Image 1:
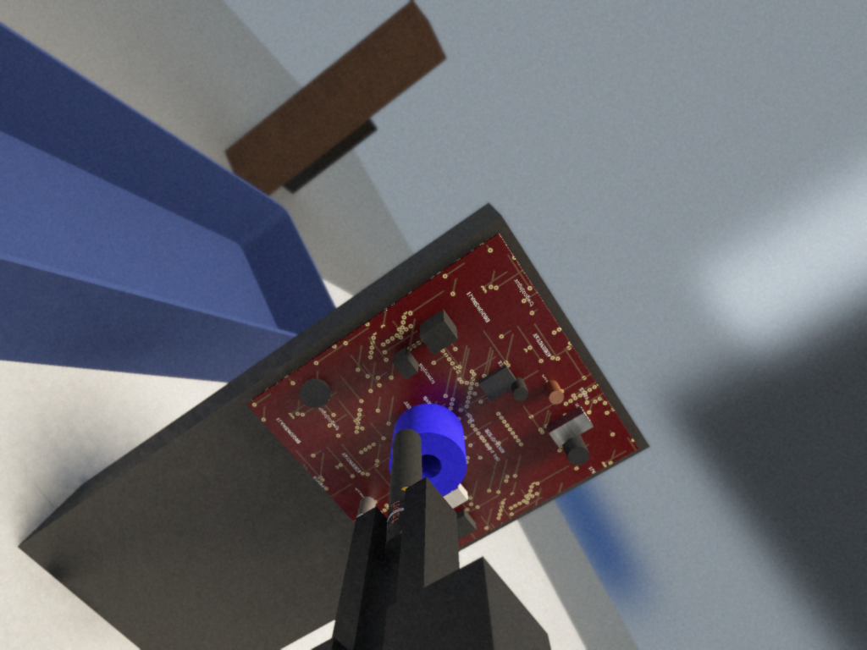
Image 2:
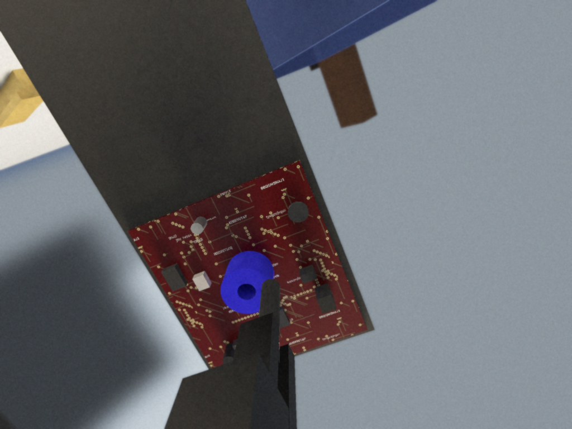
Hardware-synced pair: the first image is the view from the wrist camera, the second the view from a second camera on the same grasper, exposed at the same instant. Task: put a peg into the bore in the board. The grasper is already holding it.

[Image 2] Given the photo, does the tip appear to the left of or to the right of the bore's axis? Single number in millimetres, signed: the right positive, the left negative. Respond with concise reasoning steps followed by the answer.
Tip at [270, 286], bore at [246, 291]
Gap along the axis ≈ 1.6 mm
Pushed straight in, it lands at [271, 284]
Its miss has a component of 23.2 px to the right
Scale that way ≈ 2.8 px/mm
Offset = 23.2 / 2.8 = 8.3 mm
So: 8.3
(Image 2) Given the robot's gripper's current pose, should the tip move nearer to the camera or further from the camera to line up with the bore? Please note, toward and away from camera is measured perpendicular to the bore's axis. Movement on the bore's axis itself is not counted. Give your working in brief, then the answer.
Image 2: tip at [270, 286], bore at [246, 291]
Image 1: tip at [407, 441], bore at [427, 466]
Let g be the gap along the axis, d the offset away from image 2's camera, and s the offset to the right in image 2
s ≈ 8.3 mm
In image 2 it looks -3.1 mm out along the axis: 0.54 g + 0.84 d - 0.05 s = -3.1
In image 1 it looks -4.9 mm across the axis (right is positive): 1.0 d - 0.08 s = -4.9
Solving: g = 1.6 mm, d = -4.2 mm
So: Further
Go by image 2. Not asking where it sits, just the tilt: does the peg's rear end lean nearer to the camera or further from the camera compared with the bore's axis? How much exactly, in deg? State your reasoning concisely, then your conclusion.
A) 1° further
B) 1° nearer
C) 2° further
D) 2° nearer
Tip at [270, 286]
10 mm back along its center line: [269, 304]
If it were straight, that would be at [269, 303]
The difference has a component of 1.0 px further from the camera
At about 2.64 px/mm, that's 1.0 / 2.64 = 0.4 mm
Its rear end leans asin(0.4 / 10) = 2° that way, so its tip points nearer to the camera
So: C
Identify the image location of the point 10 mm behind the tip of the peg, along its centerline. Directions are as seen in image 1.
[406, 465]
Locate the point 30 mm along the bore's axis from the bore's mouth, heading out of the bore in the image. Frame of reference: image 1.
[426, 560]
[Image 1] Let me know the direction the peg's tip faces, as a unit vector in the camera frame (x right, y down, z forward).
[-0.04, -0.31, 0.95]
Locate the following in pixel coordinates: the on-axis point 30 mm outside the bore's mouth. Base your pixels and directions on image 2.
[234, 350]
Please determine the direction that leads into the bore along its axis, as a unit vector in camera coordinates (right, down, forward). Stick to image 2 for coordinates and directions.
[0.00, -0.33, 0.94]
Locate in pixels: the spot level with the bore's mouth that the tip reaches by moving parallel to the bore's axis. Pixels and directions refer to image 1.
[407, 437]
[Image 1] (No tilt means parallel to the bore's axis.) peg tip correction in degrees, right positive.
2
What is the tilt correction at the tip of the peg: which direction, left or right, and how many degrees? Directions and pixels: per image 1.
Right, 2°
